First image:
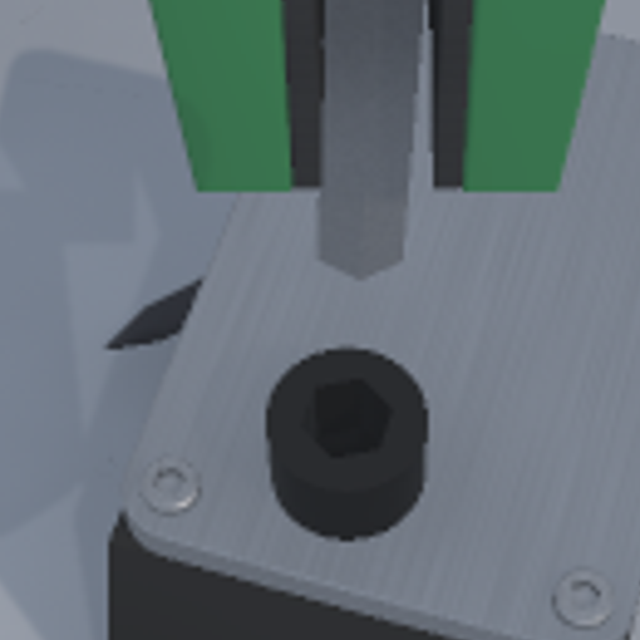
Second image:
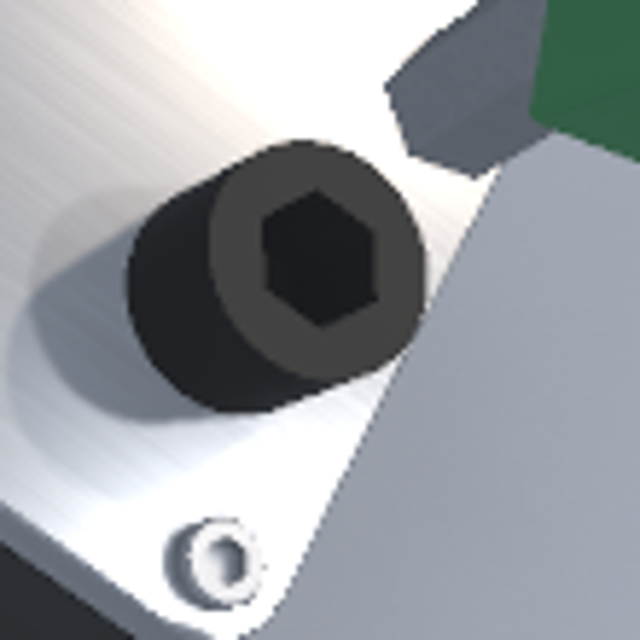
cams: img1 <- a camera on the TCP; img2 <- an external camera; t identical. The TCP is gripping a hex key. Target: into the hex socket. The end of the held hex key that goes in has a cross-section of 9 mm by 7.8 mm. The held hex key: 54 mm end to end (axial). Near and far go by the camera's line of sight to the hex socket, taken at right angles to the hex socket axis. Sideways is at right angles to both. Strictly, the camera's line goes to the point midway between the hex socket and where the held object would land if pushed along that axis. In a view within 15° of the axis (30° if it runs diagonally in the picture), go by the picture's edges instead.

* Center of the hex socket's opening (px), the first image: (346, 418)
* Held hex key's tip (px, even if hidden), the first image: (360, 244)
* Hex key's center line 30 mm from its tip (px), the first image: (372, 25)
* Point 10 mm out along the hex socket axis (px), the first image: (345, 369)
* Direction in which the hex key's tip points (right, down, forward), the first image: [-0.03, 0.63, 0.77]
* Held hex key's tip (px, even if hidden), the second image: (446, 111)
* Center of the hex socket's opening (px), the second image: (319, 259)
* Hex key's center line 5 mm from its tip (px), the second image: (490, 82)
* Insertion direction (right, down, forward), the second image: [-0.31, 0.26, 0.92]
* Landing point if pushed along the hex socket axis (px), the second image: (249, 211)
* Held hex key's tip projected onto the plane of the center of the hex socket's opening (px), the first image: (361, 369)

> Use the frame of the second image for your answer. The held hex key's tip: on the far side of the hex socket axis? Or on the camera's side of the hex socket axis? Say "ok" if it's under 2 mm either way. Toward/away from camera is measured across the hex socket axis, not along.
Camera's side

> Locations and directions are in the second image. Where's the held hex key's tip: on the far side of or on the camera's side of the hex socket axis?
Camera's side

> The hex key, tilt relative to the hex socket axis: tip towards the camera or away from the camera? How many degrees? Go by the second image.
Away, 1 deg

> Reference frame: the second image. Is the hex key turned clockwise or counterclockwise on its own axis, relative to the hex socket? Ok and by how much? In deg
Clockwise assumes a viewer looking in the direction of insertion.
Counterclockwise, 17 deg

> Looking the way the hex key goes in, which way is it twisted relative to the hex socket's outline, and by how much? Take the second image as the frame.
Counterclockwise, 17°

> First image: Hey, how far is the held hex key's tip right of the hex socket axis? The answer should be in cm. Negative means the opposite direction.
0.2
